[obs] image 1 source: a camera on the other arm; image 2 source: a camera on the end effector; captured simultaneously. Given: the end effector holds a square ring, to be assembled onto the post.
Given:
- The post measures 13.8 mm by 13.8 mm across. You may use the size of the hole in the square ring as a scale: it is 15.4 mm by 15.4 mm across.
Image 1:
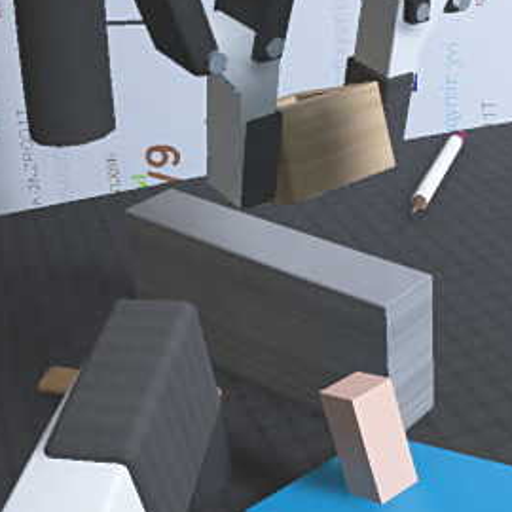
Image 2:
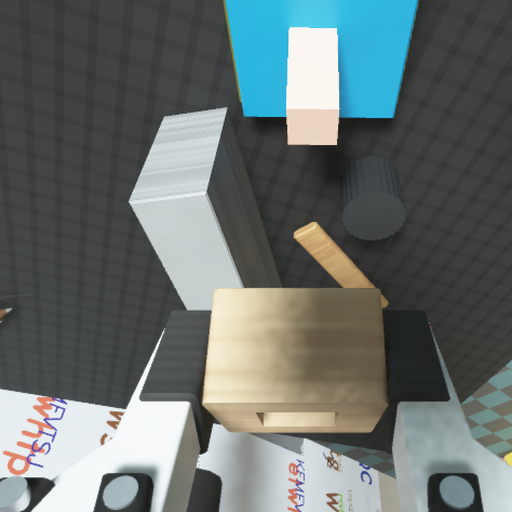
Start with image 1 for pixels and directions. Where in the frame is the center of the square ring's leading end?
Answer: (309, 184)

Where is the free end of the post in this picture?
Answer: (354, 385)

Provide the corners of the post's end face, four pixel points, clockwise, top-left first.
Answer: (319, 392), (357, 371), (390, 378), (352, 400)

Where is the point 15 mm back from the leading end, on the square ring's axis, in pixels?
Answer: (295, 127)

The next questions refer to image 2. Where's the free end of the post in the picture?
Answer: (312, 127)

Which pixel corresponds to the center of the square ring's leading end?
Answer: (299, 317)

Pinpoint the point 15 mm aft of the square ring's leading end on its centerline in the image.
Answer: (298, 385)

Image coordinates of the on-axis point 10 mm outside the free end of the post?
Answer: (312, 156)

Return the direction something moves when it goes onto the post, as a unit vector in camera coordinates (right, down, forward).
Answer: [0.00, -0.88, 0.47]

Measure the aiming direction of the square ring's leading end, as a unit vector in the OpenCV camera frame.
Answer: [0.00, -0.88, 0.47]

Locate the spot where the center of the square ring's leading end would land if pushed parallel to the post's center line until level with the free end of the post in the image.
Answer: (302, 130)

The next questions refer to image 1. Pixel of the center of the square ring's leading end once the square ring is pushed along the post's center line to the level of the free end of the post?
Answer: (359, 380)

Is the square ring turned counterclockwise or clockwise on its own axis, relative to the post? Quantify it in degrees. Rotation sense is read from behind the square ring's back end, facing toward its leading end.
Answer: 0.8° counterclockwise

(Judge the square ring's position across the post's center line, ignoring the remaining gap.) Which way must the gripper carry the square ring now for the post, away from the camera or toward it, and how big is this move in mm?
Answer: Toward the camera, 2 mm.

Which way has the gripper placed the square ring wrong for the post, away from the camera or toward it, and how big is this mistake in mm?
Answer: Away from the camera, 2 mm.

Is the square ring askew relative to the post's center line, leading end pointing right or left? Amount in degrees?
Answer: 0.0°
